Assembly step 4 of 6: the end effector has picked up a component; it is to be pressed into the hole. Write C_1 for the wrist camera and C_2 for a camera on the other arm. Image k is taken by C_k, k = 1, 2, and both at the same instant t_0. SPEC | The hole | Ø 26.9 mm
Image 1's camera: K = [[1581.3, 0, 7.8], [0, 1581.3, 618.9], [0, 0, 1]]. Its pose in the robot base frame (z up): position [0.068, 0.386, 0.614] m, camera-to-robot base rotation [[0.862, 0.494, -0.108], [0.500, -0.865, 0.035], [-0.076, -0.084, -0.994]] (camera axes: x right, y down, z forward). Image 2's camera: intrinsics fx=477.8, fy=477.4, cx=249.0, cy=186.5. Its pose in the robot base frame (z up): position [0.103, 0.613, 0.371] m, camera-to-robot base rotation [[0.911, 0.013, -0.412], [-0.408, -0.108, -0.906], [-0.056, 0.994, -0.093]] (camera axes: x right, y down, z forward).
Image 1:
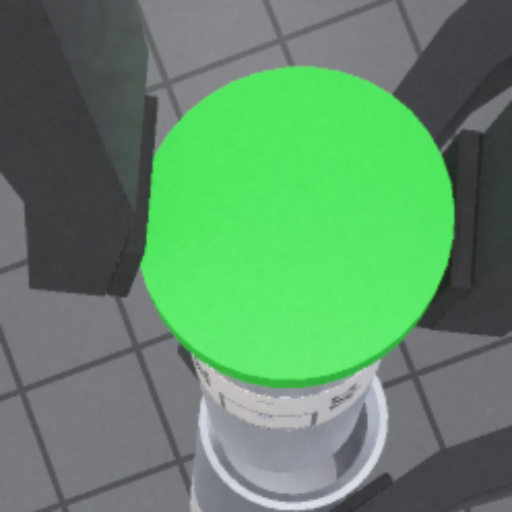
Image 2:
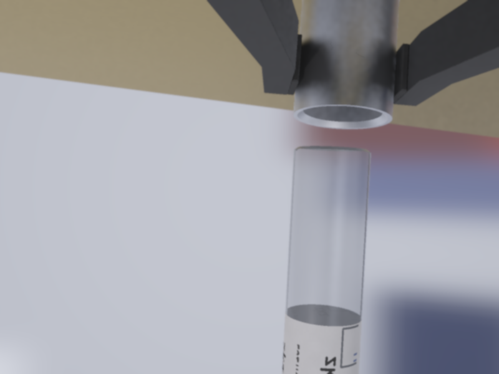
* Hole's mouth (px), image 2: x=341, y=117
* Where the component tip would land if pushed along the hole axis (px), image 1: x=278, y=412
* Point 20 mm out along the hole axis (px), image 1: x=303, y=390
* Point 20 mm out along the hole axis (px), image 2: x=337, y=175
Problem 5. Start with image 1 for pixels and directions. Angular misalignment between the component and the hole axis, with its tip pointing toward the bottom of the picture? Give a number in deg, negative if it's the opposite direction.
-5
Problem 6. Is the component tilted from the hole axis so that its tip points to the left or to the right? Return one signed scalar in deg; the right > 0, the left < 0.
4
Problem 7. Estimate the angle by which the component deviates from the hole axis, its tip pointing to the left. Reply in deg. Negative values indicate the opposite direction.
-4
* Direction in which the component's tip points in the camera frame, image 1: [0.16, 0.01, 0.99]
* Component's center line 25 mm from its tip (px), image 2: x=328, y=220
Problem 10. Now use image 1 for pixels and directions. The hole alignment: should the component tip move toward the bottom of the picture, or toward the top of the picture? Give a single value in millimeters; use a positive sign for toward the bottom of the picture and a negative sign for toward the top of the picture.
1
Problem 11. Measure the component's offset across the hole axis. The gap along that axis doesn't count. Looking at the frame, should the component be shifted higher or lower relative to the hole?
Lower
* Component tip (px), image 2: x=331, y=148
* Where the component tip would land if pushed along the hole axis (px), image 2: x=334, y=118
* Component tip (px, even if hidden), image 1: x=283, y=397
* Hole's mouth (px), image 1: x=293, y=418
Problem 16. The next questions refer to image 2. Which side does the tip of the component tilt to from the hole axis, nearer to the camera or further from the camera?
Nearer
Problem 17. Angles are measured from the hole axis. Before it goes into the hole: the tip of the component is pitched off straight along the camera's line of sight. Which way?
Toward the lens
